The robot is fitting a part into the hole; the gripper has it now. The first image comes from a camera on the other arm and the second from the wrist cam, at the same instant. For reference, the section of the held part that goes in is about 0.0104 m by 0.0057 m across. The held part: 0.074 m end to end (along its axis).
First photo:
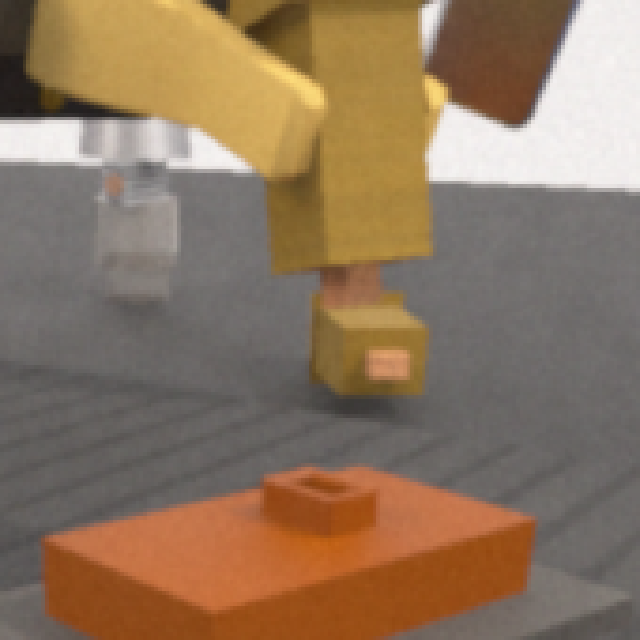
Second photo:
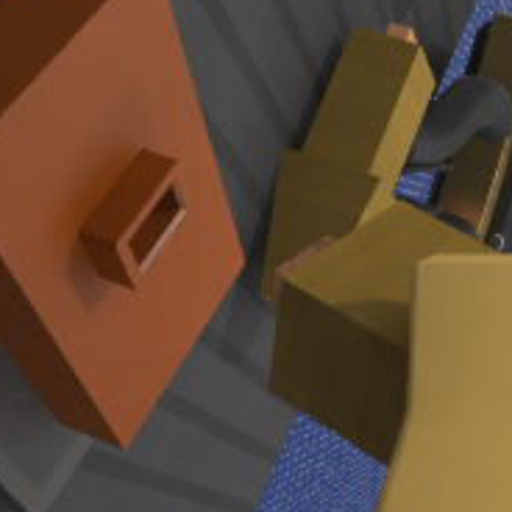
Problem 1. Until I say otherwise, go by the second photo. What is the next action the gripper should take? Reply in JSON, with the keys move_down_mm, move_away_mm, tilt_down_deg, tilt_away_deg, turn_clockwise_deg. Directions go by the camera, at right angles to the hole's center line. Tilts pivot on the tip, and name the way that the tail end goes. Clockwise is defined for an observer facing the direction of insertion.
{"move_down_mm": 0.6, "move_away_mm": 10.7, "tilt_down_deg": -10, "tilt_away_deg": 7, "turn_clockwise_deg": -22}
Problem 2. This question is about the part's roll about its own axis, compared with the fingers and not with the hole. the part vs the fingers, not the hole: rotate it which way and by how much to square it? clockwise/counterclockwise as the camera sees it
counterclockwise, 25°
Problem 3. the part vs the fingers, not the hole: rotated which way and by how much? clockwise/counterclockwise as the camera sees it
clockwise, 25°
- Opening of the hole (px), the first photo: (320, 483)
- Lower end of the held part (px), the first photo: (351, 306)
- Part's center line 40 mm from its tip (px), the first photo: (333, 20)
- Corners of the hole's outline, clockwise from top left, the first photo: (282, 479), (310, 472), (358, 488), (330, 494)
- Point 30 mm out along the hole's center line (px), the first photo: (332, 286)
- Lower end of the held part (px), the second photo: (298, 269)
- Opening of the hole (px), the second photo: (158, 225)
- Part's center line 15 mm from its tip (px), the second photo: (395, 326)
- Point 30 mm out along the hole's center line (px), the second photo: (352, 292)
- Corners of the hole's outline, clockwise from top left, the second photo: (174, 182), (184, 210), (142, 269), (130, 242)
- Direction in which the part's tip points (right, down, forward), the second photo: [-0.84, -0.44, 0.33]
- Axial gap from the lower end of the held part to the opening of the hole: 25.7 mm
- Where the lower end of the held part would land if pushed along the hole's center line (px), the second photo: (121, 208)
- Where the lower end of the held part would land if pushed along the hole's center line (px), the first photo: (340, 467)
